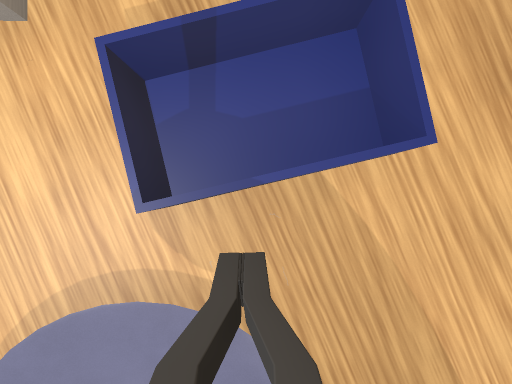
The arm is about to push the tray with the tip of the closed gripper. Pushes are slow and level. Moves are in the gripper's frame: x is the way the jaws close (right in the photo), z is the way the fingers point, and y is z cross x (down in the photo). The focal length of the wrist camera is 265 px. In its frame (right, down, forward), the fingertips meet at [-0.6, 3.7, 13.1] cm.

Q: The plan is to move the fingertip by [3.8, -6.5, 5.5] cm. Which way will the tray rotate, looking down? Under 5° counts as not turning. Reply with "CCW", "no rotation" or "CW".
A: CCW
